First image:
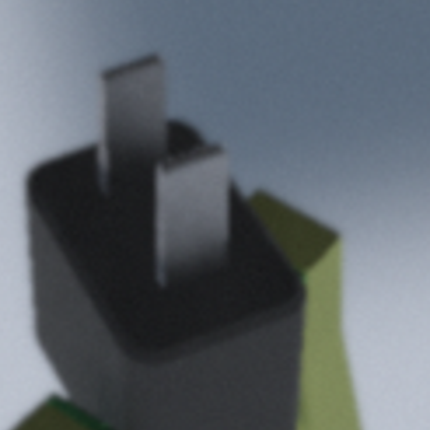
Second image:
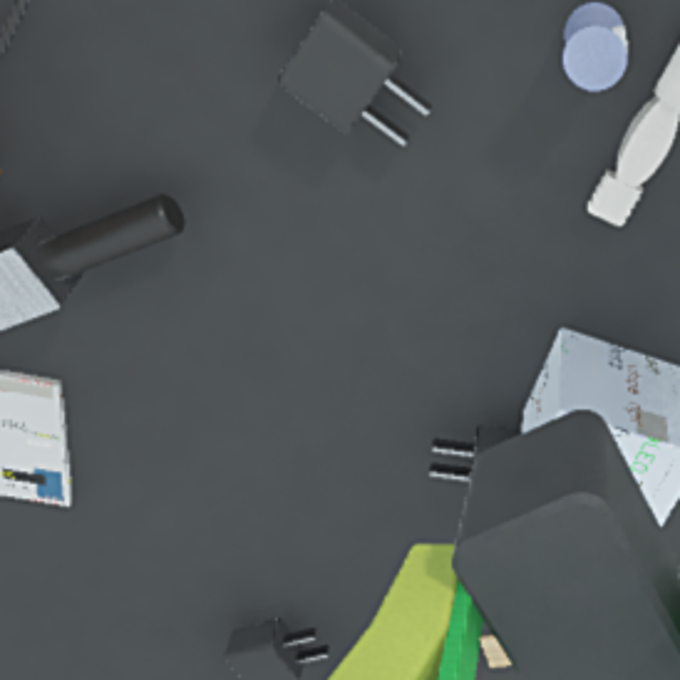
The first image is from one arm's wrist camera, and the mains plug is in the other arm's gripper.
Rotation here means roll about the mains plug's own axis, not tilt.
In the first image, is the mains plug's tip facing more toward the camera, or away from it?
Toward
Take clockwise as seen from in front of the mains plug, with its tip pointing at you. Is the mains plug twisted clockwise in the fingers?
Yes
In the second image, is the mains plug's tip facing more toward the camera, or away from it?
Away
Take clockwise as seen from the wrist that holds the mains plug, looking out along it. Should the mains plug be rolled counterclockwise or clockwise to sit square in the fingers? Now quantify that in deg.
Clockwise, 26°
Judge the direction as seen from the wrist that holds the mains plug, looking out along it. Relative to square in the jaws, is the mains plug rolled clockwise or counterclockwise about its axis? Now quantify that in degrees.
Counterclockwise, 26°
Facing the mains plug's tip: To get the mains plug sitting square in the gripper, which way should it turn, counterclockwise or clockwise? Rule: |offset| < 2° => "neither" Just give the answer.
Counterclockwise
